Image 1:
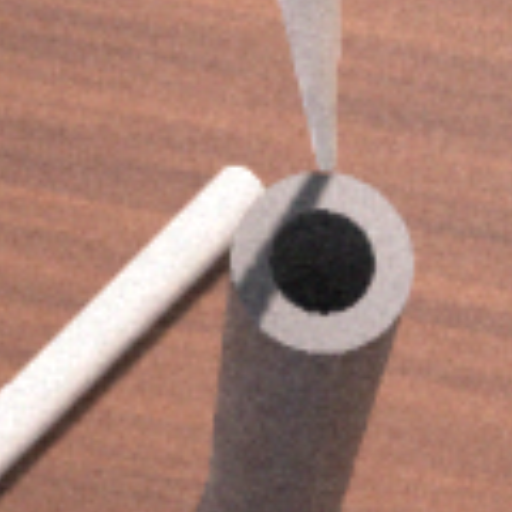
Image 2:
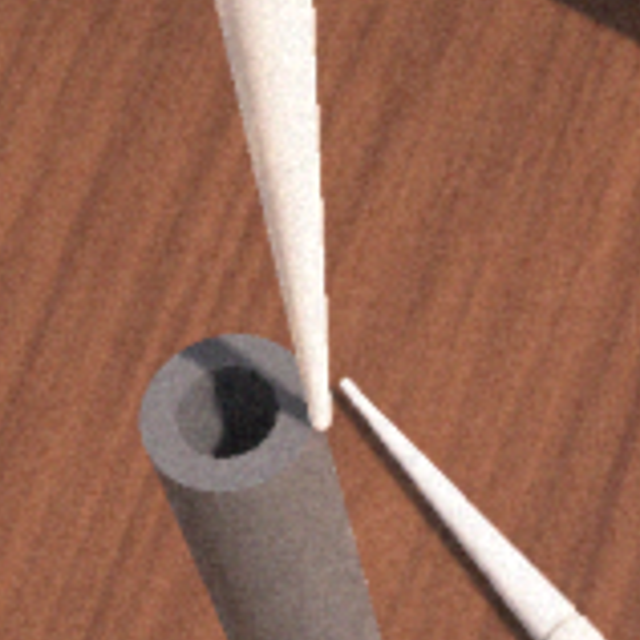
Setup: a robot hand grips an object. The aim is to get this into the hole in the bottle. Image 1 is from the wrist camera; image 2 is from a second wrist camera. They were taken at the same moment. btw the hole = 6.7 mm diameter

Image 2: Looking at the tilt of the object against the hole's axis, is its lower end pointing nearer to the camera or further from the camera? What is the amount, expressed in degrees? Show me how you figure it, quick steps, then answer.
If it were straight, the object would be seen about 32° from end-on
It's seen about 39° from end-on
Its top leans 39 - 32 = 7° further from the camera, so its lower end points nearer to the camera
=> 7° nearer

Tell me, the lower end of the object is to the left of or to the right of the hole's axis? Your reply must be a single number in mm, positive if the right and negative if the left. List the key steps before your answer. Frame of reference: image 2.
Lower end at [320, 422], hole at [227, 412]
Gap along the axis ≈ 0.2 mm
Pushed straight in, it lands at [321, 424]
Its miss has a component of 86.3 px to the right
Scale that way ≈ 15.71 px/mm
Offset = 86.3 / 15.71 = 5.5 mm
=> +5.5

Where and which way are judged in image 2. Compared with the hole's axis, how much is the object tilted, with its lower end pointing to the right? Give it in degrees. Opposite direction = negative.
-5

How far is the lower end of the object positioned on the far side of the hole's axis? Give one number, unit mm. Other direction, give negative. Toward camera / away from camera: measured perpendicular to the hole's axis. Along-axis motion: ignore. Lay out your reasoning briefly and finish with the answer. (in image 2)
Image 2: lower end at [320, 422], hole at [227, 412]
Image 1: lower end at [326, 162], hole at [322, 262]
Let g be the gap along the axis, d the offset away from image 2's camera, and s the offset to the right in image 2
s ≈ 5.5 mm
In image 2 it looks -2.5 mm out along the axis: 0.55 g + 0.84 d - 0.03 s = -2.5
In image 1 it looks 5.8 mm out along the axis: 0.38 g - 0.56 d + 0.73 s = 5.8
Solving: g = 0.3 mm, d = -3.0 mm
=> -3.0

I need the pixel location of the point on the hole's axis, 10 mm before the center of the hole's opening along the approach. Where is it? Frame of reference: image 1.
[336, 193]

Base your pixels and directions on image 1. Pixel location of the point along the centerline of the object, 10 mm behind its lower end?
[318, 80]

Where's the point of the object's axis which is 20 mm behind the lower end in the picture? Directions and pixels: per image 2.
[289, 188]

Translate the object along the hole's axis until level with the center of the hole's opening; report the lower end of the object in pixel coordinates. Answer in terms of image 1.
[326, 163]

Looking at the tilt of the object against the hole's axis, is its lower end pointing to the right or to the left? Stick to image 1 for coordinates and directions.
right

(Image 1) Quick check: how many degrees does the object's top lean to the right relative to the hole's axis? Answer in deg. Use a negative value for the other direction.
-8
